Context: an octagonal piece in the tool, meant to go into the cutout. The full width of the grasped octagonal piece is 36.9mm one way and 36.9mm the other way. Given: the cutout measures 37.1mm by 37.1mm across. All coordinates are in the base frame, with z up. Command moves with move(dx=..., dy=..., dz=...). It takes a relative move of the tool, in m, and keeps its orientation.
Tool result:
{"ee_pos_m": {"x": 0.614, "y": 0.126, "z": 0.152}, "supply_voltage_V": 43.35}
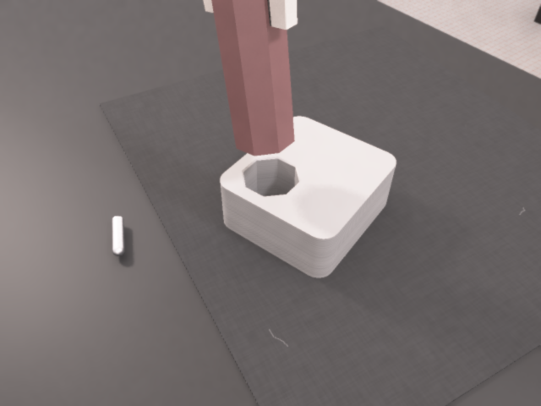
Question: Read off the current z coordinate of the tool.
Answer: 0.152 m
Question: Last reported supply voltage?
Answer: 43.35 V
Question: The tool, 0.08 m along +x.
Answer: move(dx=0.080, dy=0.000, dz=0.000)
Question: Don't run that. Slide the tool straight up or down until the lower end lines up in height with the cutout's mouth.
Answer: move(dx=0.000, dy=0.000, dz=-0.035)
